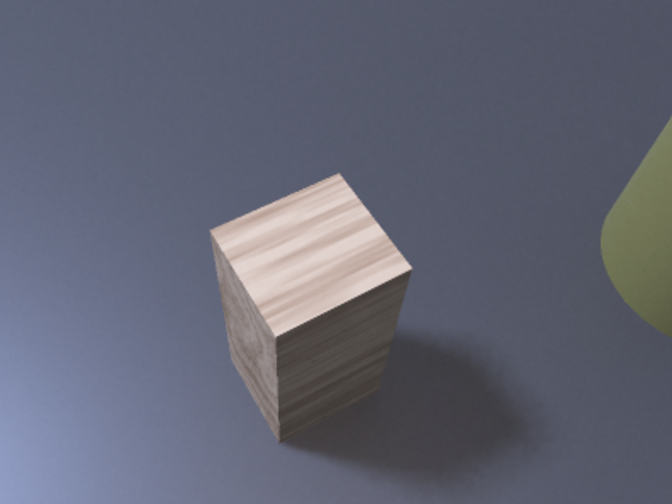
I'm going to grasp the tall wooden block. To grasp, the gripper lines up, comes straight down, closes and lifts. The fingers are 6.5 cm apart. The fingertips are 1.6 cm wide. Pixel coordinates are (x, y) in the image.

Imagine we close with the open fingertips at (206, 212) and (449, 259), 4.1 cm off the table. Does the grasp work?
No
